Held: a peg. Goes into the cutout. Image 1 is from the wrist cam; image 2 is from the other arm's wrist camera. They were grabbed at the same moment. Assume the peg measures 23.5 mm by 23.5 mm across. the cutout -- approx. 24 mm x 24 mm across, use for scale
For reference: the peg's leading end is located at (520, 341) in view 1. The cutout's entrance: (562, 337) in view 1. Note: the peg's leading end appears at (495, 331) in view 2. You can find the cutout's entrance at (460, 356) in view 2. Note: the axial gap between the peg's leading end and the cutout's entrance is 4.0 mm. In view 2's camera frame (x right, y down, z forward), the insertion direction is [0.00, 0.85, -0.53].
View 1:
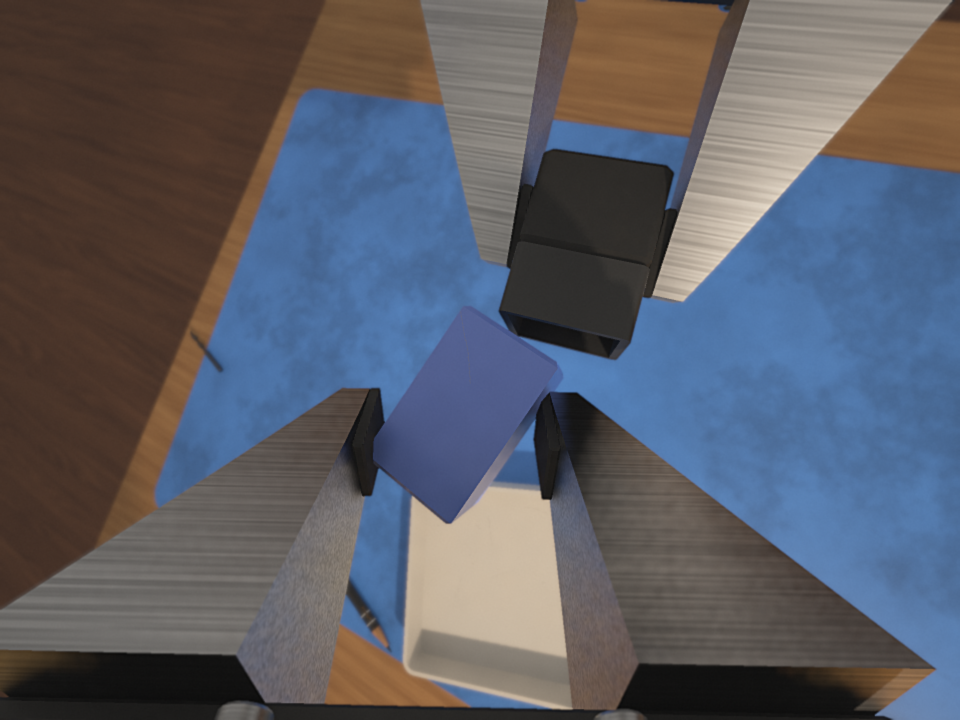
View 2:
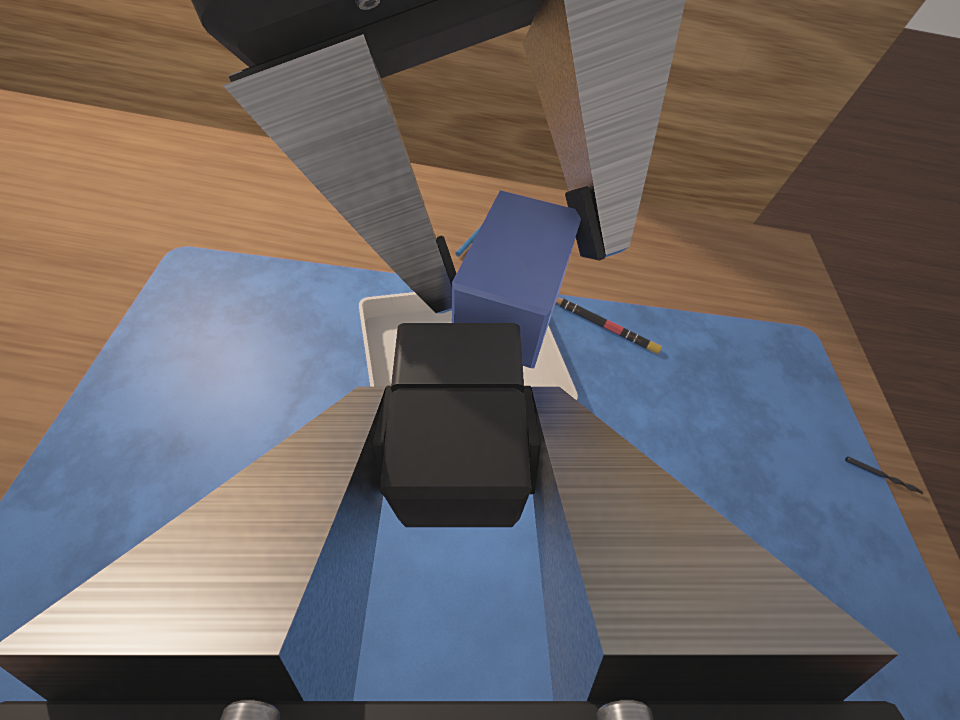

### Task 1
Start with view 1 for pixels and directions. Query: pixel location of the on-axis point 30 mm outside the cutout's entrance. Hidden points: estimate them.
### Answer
(528, 462)
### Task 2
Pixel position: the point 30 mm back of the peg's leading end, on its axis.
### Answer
(446, 449)
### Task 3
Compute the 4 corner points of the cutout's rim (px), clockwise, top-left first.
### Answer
(507, 313), (620, 340), (608, 358), (517, 335)
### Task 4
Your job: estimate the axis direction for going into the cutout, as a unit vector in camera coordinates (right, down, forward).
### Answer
[0.28, -0.96, 0.09]
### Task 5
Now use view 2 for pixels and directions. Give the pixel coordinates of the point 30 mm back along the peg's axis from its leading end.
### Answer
(526, 253)
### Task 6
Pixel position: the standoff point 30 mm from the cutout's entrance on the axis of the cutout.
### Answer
(461, 268)
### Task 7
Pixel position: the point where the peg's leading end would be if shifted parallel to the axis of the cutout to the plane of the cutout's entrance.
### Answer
(495, 345)
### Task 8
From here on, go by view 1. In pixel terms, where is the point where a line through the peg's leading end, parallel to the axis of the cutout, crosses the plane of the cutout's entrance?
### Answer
(524, 324)
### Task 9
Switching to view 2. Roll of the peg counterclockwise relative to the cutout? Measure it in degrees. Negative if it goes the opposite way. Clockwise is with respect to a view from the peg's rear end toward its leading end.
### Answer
2
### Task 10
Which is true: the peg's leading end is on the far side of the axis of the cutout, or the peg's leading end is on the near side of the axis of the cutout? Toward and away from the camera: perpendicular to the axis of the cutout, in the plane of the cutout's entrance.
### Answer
near side
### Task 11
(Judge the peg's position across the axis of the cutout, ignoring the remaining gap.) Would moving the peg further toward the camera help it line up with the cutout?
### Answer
No
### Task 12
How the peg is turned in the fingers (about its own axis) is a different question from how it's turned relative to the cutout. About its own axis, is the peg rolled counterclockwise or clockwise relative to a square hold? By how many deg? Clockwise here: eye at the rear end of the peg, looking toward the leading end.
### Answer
counterclockwise, 17°
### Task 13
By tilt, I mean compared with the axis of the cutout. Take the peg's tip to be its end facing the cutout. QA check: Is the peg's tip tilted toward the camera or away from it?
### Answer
The tip is tilted 3° toward the camera.
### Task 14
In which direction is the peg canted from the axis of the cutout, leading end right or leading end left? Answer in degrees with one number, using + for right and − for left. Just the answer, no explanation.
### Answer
-19
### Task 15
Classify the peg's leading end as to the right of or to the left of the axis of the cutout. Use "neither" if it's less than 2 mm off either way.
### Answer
right
